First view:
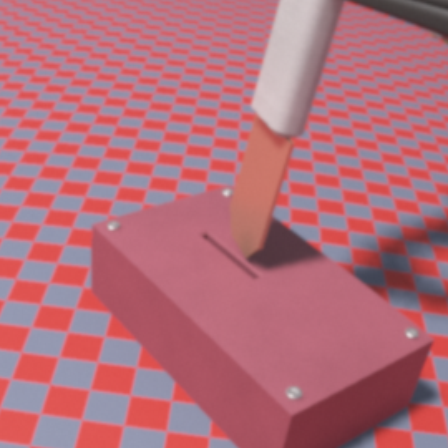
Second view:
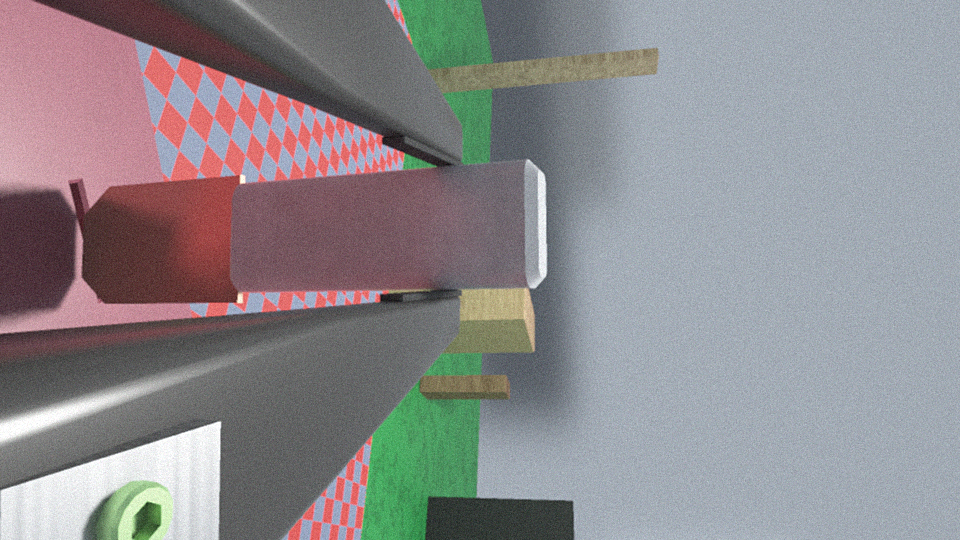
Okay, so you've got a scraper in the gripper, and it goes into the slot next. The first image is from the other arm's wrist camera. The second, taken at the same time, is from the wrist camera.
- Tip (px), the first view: (239, 246)
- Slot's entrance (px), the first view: (230, 253)
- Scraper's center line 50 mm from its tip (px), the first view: (279, 110)
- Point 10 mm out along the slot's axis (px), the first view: (233, 228)
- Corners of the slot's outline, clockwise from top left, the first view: (201, 233), (207, 232), (260, 275), (254, 277)
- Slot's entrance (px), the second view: (90, 241)
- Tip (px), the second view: (83, 246)
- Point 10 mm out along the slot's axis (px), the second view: (126, 239)
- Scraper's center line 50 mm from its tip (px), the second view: (261, 237)
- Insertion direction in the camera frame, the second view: [-0.98, 0.04, 0.17]
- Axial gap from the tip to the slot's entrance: 1.6 mm
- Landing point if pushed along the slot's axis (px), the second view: (78, 246)
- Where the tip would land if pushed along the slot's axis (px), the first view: (238, 250)
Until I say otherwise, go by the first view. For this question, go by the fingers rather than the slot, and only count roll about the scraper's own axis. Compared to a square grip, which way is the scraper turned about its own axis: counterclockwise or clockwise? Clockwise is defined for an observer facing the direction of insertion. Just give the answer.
Clockwise
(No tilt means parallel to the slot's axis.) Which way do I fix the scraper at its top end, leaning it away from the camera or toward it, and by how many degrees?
Toward the camera, 4°
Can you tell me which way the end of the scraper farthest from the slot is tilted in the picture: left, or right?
Right
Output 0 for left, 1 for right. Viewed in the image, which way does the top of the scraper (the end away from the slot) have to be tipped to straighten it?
0
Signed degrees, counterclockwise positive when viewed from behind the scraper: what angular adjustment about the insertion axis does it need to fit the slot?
+19
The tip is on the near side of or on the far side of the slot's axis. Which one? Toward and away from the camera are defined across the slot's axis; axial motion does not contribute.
Far side
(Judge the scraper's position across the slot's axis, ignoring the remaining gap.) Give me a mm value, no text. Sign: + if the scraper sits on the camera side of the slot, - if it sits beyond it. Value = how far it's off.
-3.0
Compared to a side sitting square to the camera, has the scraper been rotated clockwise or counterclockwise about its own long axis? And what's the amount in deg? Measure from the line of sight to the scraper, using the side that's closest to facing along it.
Counterclockwise, 28 degrees
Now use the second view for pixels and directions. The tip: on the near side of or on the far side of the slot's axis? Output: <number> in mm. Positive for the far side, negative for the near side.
-3.9
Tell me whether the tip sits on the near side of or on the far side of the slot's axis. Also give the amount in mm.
Near side, 3.9 mm
